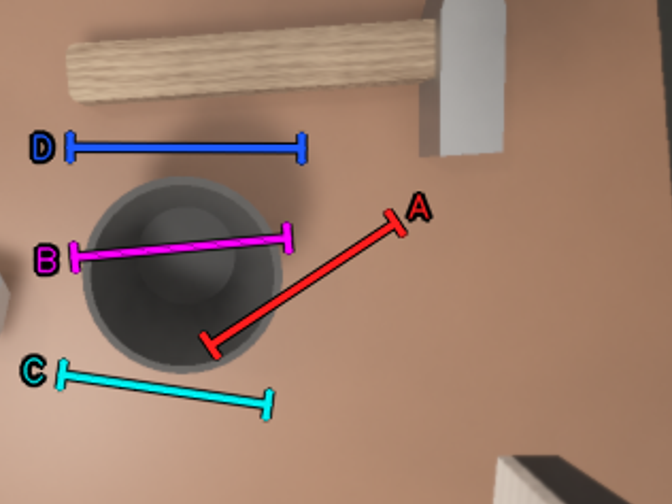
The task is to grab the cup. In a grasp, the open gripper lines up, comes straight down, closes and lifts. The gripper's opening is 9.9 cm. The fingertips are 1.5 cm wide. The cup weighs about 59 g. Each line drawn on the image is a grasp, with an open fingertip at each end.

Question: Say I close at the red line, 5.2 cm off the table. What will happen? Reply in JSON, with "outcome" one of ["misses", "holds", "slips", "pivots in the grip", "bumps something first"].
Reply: {"outcome": "bumps something first"}
